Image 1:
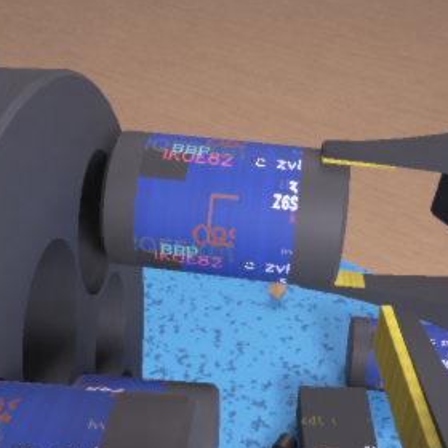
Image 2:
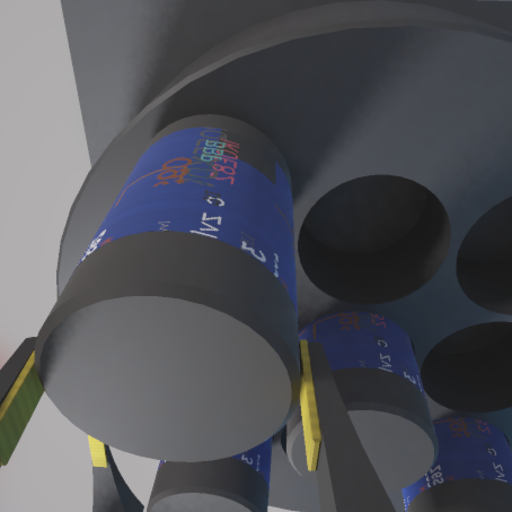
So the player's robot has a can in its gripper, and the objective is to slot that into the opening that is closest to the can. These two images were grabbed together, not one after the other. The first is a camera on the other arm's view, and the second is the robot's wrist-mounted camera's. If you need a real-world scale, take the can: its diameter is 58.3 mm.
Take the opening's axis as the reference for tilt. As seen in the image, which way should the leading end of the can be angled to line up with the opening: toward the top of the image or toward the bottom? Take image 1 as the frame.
bottom

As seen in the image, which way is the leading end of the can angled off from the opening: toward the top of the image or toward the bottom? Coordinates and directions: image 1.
top

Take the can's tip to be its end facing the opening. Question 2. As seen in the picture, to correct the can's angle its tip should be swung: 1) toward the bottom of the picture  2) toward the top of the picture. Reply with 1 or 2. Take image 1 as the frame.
1

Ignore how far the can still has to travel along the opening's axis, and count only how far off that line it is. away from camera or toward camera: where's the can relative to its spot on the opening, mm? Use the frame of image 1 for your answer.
away from camera, 18.5 mm

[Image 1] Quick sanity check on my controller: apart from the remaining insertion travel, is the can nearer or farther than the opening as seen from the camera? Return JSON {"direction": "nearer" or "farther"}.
{"direction": "farther"}

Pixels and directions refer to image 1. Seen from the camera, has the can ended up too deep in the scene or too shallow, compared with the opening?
Too deep

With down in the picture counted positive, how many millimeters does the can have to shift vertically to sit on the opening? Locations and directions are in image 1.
11.2 mm

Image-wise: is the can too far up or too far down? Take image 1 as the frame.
Too far up

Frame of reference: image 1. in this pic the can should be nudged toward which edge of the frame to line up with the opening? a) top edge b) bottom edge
b
